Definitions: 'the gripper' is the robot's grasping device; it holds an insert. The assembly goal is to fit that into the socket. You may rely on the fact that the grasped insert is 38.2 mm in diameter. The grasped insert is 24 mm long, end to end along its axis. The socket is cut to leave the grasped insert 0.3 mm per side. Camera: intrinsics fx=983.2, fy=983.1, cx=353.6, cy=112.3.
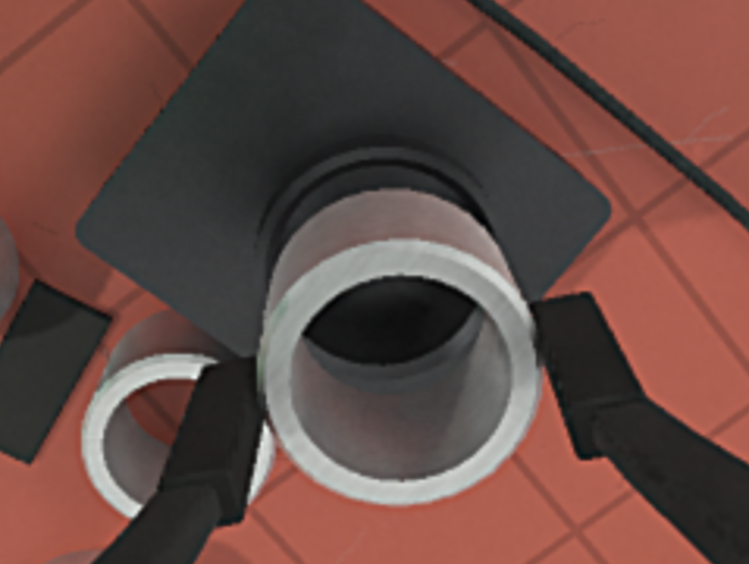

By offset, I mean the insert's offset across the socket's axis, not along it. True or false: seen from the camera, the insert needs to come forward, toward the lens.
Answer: False
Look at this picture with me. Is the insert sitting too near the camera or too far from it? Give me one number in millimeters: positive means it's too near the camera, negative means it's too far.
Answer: +4.0 mm
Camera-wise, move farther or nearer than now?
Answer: Farther
